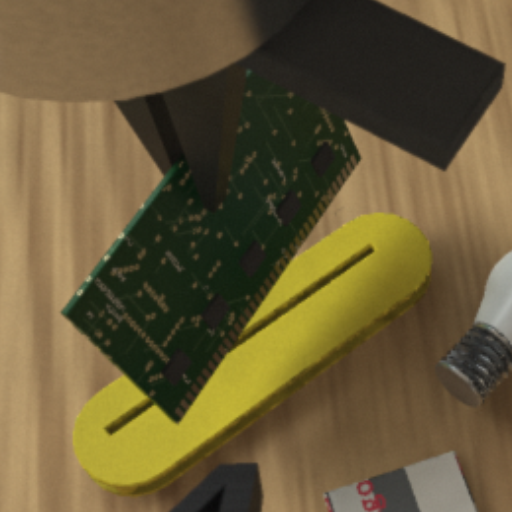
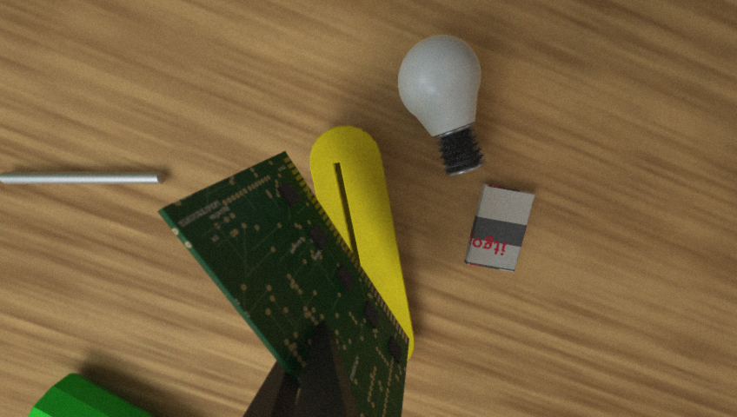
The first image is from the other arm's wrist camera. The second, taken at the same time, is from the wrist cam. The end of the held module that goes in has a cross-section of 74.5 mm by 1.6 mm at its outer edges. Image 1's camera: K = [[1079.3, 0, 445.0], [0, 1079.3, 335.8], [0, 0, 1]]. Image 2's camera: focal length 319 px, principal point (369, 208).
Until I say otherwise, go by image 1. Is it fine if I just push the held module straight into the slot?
Not yet. Swing the held module's tail end 13.5° right and 7.9° towards the camera, pivoting on its leading end. Roll it 19.6° clockwise, as seen from its tail end. Shift the held module 8 mm left and 4 mm towards the camera. Then guide it straight in.
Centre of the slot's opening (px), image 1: (247, 334)
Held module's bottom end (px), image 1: (272, 284)
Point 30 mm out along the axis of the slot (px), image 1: (229, 270)
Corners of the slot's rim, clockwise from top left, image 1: (110, 425), (367, 246), (372, 252), (115, 431)
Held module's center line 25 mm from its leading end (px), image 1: (228, 218)
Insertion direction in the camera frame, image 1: [-0.05, 0.44, 0.90]
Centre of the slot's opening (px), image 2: (357, 263)
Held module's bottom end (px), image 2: (350, 253)
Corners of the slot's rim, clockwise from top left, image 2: (334, 166), (340, 165), (378, 350), (373, 351)
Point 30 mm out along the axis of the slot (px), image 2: (353, 302)
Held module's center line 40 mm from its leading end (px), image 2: (302, 349)
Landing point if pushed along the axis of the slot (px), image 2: (353, 240)
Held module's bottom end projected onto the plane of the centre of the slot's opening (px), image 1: (278, 313)
